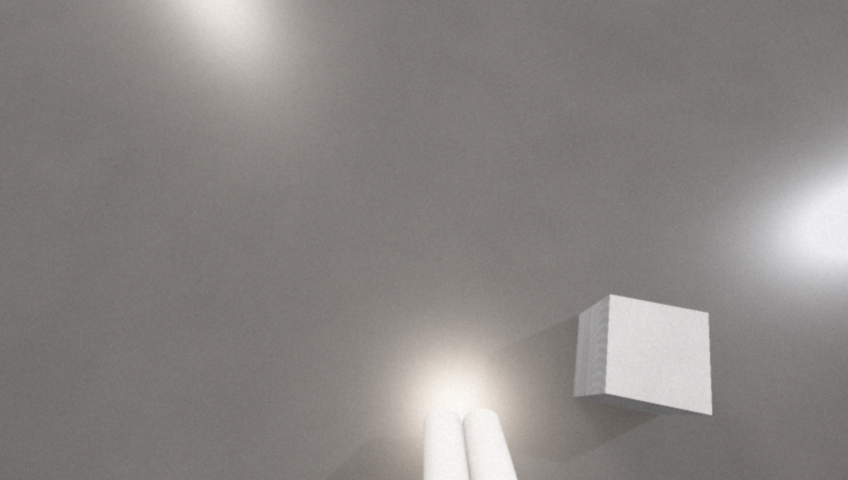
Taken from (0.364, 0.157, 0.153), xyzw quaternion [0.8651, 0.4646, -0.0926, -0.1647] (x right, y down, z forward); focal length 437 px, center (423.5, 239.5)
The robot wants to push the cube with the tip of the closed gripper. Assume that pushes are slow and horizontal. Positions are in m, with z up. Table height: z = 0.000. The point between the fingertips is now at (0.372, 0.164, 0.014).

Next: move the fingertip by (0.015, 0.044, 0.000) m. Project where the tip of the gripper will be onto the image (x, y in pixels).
(608, 381)

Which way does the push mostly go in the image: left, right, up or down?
right

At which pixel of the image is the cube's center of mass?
(636, 357)

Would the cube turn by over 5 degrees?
Yes.

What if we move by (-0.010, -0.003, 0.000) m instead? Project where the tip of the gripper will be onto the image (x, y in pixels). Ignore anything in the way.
(435, 397)

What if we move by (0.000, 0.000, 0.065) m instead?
(491, 428)
